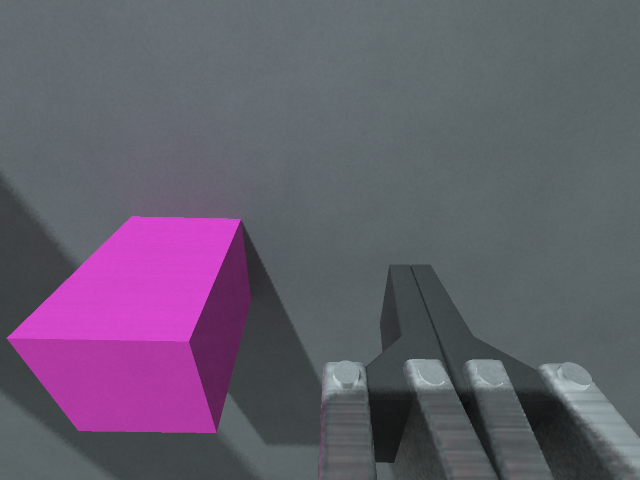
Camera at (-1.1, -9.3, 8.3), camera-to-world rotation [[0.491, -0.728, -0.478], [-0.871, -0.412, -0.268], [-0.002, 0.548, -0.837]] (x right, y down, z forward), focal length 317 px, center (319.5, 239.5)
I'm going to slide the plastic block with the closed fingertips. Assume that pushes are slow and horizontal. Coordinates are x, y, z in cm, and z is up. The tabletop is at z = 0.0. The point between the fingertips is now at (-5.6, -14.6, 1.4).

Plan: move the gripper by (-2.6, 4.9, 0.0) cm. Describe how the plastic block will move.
It slides along with almost no turn.

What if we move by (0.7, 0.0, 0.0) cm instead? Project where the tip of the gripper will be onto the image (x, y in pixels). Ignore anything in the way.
(418, 280)
